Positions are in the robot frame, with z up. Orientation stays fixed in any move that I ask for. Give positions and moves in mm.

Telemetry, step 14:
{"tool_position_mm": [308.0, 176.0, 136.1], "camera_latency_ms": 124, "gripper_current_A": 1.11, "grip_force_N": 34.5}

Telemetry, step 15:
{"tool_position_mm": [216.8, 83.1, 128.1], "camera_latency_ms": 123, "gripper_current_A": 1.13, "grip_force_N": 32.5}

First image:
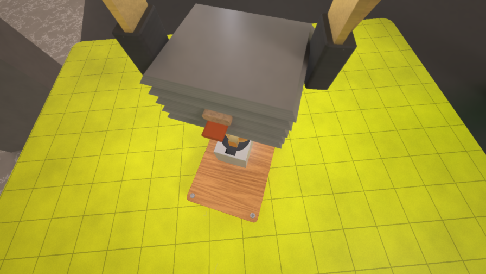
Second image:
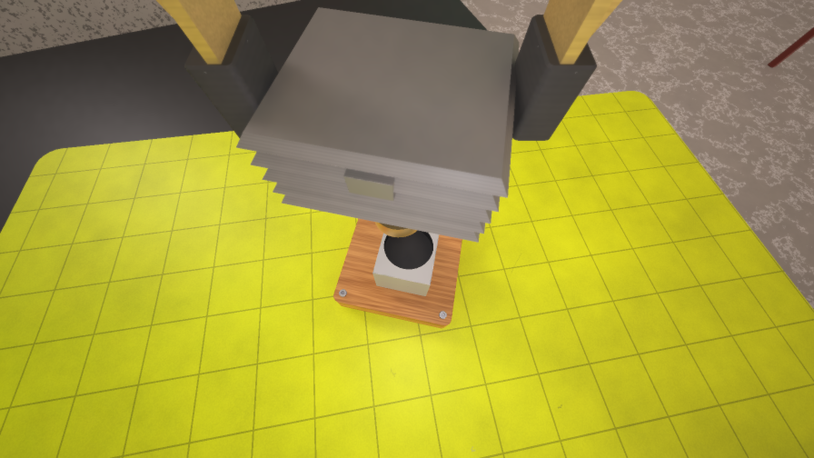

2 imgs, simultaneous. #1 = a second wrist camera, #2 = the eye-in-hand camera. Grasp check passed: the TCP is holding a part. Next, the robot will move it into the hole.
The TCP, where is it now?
[216.8, 83.1, 128.1]
